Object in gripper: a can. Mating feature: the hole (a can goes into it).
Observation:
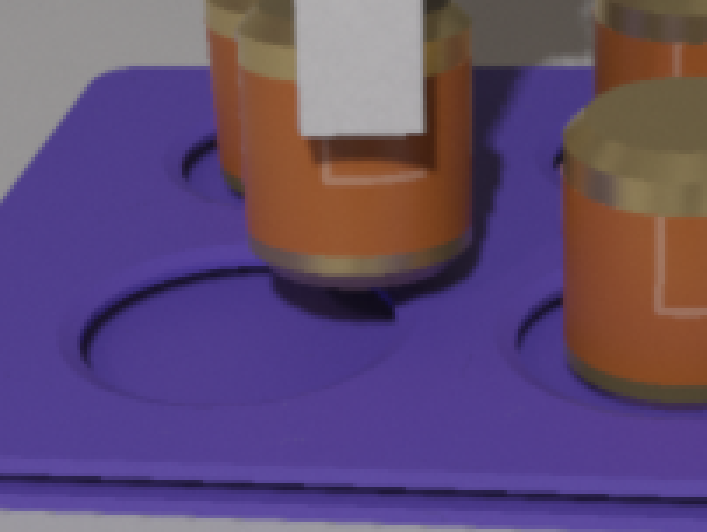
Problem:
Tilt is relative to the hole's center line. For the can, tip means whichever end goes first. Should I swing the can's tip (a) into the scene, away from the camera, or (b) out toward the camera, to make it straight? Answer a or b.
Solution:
a
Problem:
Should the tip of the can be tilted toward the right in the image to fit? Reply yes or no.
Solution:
yes
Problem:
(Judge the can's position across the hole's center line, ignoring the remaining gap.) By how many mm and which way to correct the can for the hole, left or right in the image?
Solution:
12.8 mm left
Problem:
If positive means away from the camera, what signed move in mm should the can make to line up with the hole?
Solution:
-5.6 mm
